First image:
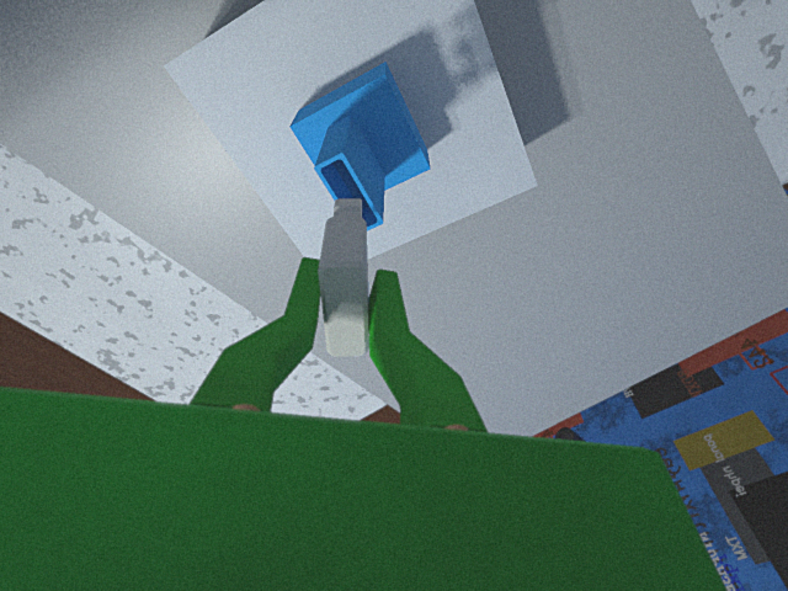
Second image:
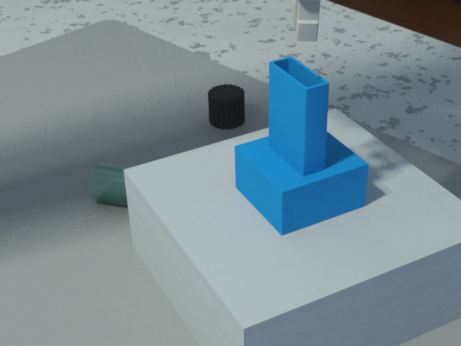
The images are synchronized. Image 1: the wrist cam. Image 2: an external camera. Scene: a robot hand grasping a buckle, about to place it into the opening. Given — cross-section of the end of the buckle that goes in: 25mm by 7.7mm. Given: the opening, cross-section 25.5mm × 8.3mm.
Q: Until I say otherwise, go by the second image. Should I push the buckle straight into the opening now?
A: Not yet. Tilt the buckle's tail end 2 degrees to the left, pivoting on its tip. Roll it 27 degrees anticlockwise, as seen from its tail end. Move the buckle 2 mm to the left and 3 mm away from the viewer. Then guide it straight in.

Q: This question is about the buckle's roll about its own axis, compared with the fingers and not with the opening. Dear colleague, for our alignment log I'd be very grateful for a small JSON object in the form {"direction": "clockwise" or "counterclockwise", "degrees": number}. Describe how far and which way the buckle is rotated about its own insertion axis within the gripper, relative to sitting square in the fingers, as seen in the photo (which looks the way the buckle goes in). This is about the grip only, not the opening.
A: {"direction": "counterclockwise", "degrees": 13}

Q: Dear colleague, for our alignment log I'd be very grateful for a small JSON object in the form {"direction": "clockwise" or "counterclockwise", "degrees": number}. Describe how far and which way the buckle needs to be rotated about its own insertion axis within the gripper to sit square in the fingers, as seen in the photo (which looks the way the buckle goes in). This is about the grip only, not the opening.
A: {"direction": "clockwise", "degrees": 13}

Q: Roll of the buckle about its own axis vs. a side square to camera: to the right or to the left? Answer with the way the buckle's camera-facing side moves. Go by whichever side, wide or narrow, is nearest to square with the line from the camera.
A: Right
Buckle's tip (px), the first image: (350, 233)
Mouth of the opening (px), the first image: (350, 196)
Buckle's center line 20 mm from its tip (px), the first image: (348, 269)
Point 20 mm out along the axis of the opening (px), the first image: (345, 225)
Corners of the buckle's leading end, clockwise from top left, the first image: (335, 199), (361, 198), (364, 263), (339, 264)
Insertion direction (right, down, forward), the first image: [0.00, -0.61, 0.79]
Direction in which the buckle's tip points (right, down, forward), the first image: [-0.04, -0.60, 0.80]
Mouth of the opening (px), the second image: (298, 72)
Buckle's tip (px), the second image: (303, 29)
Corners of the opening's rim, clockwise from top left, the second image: (272, 62), (290, 57), (325, 82), (306, 87)
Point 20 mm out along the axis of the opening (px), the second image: (299, 24)
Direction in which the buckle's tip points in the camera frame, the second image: [-0.02, 0.84, 0.54]
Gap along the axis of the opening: 19 mm
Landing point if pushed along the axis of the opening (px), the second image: (302, 75)
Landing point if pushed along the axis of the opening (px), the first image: (354, 204)

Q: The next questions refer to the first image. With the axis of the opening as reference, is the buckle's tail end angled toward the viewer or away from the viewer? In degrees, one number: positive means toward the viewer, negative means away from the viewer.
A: 1
